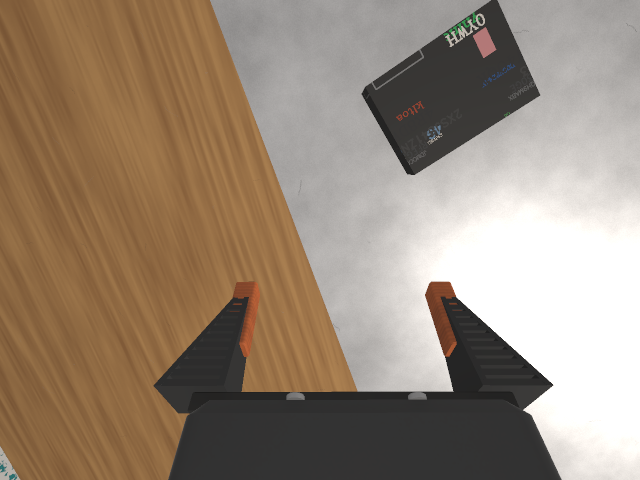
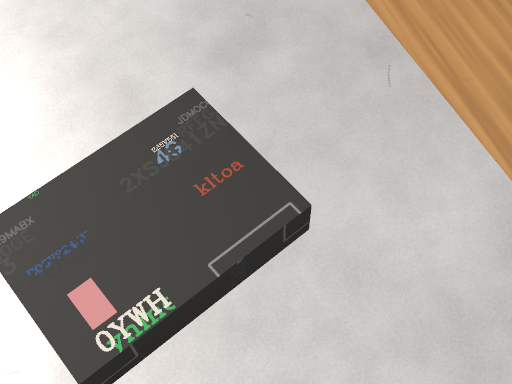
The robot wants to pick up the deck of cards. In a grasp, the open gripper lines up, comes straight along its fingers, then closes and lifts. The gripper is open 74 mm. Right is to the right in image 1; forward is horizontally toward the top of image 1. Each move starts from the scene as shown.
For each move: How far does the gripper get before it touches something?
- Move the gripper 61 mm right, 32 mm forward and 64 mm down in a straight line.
All the way
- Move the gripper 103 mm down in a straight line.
All the way
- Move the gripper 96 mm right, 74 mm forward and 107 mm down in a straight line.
About 144 mm
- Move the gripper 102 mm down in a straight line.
All the way
